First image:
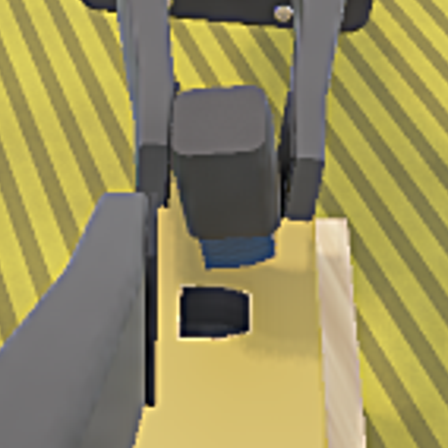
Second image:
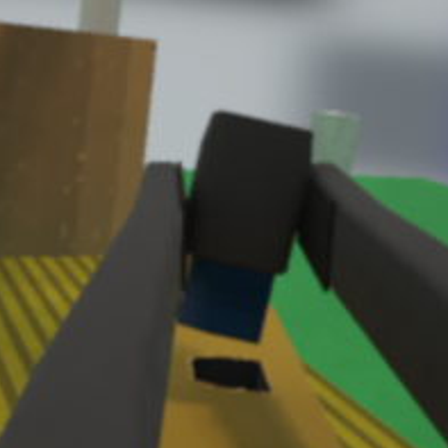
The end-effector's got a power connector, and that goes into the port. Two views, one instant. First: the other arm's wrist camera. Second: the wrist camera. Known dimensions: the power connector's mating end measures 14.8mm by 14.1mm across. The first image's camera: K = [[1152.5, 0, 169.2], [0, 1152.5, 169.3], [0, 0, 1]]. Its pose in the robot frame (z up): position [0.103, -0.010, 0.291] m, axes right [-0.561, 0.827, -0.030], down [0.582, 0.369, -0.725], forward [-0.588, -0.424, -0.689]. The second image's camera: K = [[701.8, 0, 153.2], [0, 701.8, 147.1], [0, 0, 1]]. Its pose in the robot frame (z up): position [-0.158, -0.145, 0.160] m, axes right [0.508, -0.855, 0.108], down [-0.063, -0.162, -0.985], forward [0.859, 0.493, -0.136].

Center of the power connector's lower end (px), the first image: (241, 240)
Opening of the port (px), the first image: (214, 312)
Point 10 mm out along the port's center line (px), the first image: (214, 281)
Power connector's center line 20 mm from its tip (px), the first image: (230, 182)
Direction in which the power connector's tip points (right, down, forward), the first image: [0.15, 0.63, 0.76]
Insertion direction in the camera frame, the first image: [0.03, 0.72, 0.69]
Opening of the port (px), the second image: (229, 372)
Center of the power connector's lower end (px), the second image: (214, 326)
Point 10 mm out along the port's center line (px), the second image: (235, 325)
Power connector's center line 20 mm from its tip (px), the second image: (238, 221)
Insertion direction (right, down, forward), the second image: [-0.11, 0.98, 0.14]
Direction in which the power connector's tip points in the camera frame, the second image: [-0.22, 0.97, 0.01]
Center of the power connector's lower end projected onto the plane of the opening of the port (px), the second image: (205, 391)
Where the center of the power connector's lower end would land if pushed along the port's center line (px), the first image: (240, 280)

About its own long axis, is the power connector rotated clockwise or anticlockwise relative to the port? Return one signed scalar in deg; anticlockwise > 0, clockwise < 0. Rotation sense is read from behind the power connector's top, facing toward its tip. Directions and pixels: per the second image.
0

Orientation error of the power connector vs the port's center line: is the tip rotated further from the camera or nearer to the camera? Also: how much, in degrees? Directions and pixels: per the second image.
Nearer, 8°

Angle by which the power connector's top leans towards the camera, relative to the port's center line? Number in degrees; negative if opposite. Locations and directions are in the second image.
-8

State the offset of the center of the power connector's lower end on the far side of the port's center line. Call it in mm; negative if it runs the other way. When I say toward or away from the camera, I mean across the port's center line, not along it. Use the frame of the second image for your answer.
-10

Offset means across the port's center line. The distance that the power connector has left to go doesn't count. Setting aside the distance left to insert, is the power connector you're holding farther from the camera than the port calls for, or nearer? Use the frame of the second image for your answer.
Nearer

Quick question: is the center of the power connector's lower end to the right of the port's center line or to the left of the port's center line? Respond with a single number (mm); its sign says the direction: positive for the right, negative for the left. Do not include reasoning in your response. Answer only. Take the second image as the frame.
-4

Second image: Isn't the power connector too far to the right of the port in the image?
No

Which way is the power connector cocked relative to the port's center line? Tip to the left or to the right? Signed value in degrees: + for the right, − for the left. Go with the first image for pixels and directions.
7

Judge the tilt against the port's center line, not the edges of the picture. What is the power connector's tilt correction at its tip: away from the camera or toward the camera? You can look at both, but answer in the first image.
The tip needs 7° toward the camera.

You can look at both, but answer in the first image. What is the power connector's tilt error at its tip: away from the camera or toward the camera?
The tip is off by 7° away from the camera.
